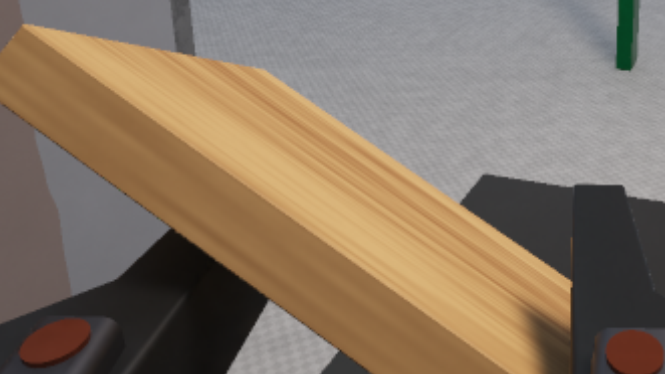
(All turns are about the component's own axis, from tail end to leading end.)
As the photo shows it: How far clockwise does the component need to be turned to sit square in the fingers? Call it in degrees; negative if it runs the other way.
-32

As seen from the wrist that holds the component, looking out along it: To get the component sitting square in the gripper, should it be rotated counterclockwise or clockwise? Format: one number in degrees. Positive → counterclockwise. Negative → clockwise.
+32

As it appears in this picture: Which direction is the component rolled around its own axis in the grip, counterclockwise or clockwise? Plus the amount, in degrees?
clockwise, 32 deg
